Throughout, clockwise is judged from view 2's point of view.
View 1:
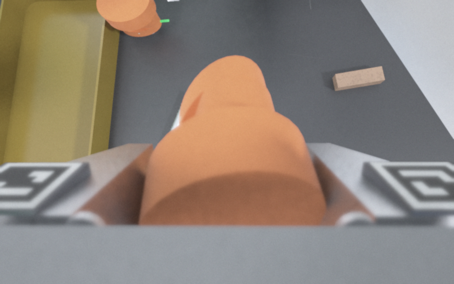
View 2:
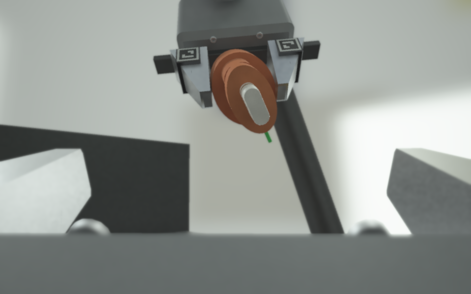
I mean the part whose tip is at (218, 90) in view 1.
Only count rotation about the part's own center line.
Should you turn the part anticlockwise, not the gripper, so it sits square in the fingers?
no
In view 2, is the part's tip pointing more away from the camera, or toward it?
toward
